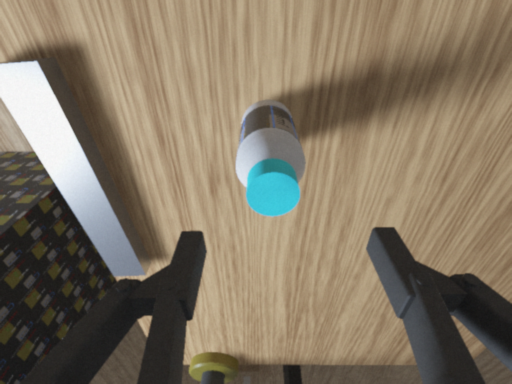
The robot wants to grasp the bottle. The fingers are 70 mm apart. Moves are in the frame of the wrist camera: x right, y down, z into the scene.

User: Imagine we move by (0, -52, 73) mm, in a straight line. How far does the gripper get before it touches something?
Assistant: All the way

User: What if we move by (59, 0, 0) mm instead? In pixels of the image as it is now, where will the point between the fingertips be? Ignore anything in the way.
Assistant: (423, 240)

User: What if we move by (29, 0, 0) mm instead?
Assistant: (353, 240)
